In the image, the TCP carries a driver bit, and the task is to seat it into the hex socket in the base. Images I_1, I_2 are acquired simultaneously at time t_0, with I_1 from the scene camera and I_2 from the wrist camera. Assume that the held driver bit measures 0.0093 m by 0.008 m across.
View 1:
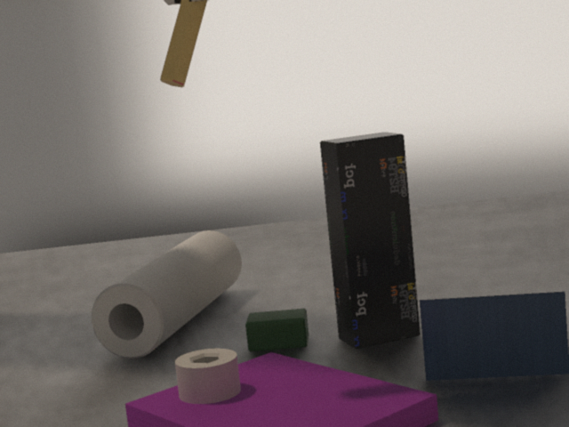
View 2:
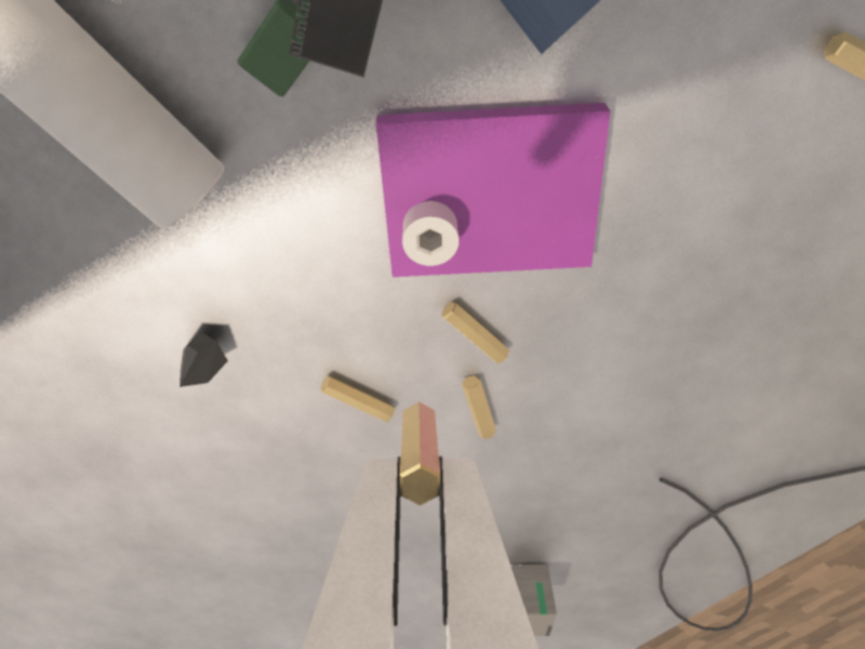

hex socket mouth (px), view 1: (205, 358)
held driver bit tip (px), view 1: (171, 83)
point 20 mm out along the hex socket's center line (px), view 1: (199, 299)
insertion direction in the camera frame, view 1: [0.10, 0.98, 0.16]
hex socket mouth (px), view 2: (430, 241)
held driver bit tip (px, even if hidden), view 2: (419, 418)
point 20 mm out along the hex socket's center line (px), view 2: (431, 271)
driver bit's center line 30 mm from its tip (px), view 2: (419, 470)
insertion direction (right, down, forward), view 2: [-0.02, -0.62, 0.79]
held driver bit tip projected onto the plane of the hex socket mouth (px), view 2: (418, 237)
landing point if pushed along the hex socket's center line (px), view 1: (204, 354)
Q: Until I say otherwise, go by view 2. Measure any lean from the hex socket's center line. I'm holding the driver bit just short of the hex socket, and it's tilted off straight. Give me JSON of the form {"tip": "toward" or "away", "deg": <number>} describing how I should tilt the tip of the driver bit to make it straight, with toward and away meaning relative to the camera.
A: {"tip": "toward", "deg": 25}
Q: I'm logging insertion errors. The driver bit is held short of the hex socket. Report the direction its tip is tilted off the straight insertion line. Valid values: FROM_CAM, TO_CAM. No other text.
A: FROM_CAM
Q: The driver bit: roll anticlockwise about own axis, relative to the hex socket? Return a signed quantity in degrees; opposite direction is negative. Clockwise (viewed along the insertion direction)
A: -3
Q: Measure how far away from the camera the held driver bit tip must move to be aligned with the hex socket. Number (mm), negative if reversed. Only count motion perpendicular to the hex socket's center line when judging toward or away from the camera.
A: 2.1
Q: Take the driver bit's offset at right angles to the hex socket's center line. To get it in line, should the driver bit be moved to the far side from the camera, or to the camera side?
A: To the far side from the camera, 2.1 mm.
